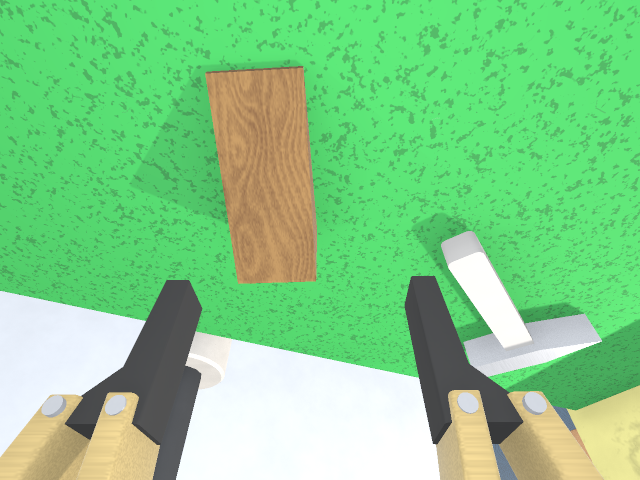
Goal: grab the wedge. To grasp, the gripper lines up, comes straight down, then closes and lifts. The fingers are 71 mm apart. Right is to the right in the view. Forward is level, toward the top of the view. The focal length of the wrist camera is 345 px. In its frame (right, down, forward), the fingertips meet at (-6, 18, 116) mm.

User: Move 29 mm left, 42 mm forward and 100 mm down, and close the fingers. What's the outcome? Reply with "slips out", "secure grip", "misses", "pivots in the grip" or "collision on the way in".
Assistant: misses

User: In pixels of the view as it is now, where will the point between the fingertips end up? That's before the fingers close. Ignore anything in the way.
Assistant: (243, 61)

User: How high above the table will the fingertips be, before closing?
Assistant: 17 mm
